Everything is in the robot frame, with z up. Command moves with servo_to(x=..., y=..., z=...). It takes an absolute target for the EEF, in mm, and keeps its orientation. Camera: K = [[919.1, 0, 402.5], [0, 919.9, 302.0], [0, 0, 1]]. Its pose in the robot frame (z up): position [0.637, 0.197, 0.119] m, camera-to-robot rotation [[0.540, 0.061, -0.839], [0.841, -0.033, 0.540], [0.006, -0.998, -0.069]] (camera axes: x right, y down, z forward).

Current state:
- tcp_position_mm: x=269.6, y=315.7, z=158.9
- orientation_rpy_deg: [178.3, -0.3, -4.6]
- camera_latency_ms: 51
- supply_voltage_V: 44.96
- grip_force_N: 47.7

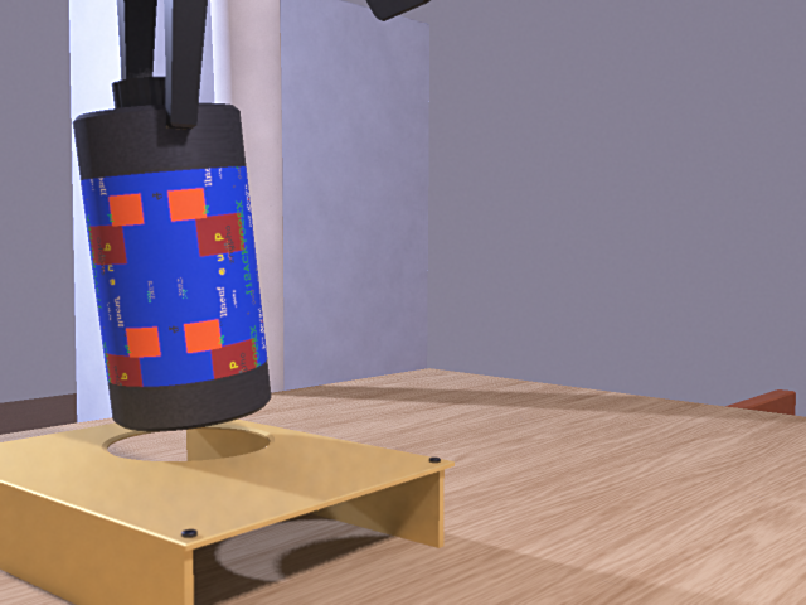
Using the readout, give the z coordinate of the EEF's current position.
158.9
